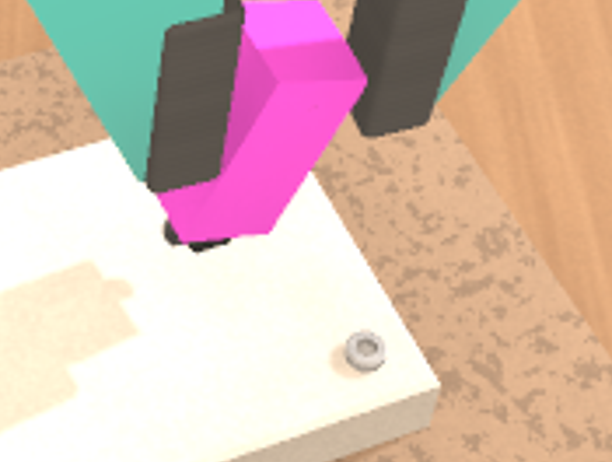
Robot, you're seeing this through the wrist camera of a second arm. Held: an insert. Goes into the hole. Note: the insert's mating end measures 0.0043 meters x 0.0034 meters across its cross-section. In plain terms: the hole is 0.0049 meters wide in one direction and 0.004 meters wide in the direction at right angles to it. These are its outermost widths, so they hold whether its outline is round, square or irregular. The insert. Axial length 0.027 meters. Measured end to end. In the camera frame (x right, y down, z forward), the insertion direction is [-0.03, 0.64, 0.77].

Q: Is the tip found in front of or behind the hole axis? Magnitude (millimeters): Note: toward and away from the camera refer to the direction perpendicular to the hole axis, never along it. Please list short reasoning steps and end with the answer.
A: Tip at (181, 235), hole at (207, 236)
Gap along the axis ≈ 5.1 mm
Pushed straight in, it lands at (179, 266)
Its miss has a component of 32.1 px toward the viewer
Scale that way ≈ 7.87 px/mm
Offset = 32.1 / 7.87 = 4.1 mm
So: in front, 4.1 mm
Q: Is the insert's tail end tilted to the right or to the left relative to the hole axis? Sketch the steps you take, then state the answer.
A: Tip at (181, 235)
20 mm back along its center line: (266, 94)
If it were straight, that would be at (191, 100)
The difference has a component of 74.3 px to the right
At about 11.06 px/mm, that's 74.3 / 11.06 = 6.7 mm
Its tail end leans asin(6.7 / 20) = 20° that way, so its tip points to the left
So: right
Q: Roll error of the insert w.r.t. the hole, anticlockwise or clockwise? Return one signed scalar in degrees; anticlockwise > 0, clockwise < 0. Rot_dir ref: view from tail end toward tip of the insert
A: 2
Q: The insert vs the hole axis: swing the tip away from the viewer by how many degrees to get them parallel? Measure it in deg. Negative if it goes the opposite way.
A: 8
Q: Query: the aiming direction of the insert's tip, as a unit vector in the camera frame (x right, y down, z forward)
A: [-0.37, 0.67, 0.64]
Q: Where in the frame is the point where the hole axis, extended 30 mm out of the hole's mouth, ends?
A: (227, 31)
